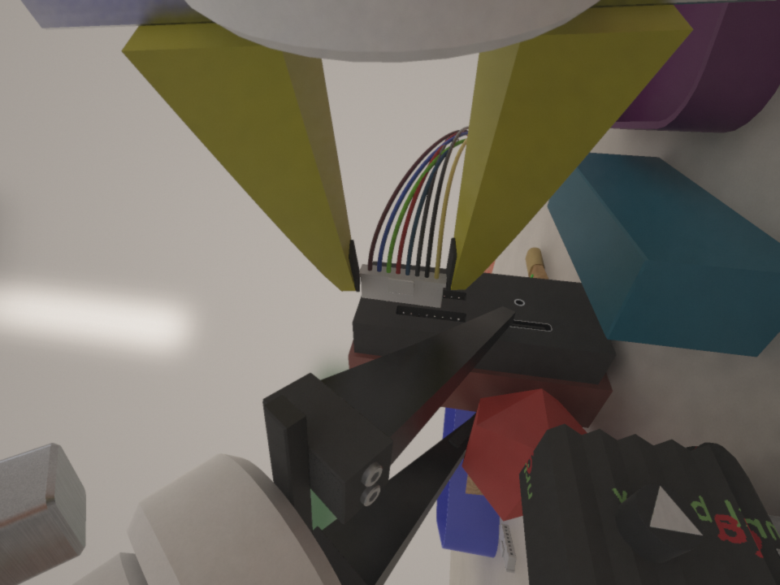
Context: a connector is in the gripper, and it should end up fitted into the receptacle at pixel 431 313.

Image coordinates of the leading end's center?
(401, 298)
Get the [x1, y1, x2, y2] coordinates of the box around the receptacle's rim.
[395, 305, 466, 322]
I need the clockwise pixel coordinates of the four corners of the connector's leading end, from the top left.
(364, 288), (441, 298), (440, 308), (361, 297)
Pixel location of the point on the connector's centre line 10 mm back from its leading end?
(402, 281)
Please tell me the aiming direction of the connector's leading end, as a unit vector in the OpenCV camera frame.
[-0.02, 0.77, 0.64]
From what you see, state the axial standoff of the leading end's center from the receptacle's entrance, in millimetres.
22.4 mm
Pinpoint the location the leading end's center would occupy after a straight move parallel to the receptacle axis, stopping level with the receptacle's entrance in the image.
(399, 332)
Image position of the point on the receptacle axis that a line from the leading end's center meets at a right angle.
(435, 280)
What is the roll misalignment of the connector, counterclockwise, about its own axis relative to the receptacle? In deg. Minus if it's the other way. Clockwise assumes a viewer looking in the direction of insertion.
-1
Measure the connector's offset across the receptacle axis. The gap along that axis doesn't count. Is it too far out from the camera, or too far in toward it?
Too far in toward the camera, 16.1 mm.
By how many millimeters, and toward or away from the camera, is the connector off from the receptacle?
16.1 mm toward the camera.
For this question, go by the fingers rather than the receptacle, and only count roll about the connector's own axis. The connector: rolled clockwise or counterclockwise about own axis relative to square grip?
clockwise
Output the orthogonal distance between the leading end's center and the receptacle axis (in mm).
22.1 mm
